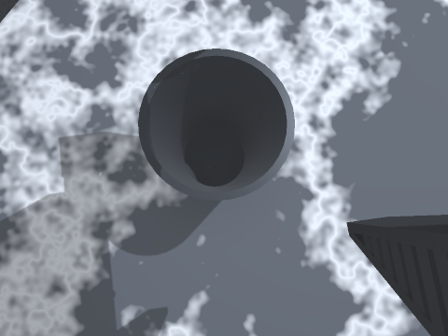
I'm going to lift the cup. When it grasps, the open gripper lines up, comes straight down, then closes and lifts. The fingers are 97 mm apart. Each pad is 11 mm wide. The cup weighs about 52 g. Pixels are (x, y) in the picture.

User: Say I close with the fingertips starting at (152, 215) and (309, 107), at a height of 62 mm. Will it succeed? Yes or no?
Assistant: Yes
